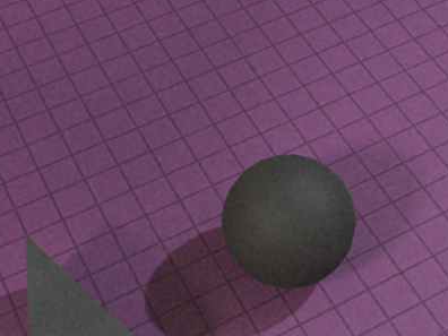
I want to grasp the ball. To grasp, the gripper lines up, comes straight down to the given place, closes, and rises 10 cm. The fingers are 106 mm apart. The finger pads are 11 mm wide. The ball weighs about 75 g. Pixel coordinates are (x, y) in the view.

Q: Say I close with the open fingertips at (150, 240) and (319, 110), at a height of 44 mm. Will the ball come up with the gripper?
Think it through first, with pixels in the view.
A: Way in: clear.
The fingers overlap it by 6 mm from their tips.
They meet a corner or a slope.
That's too steep for friction to hold.
Answer: No
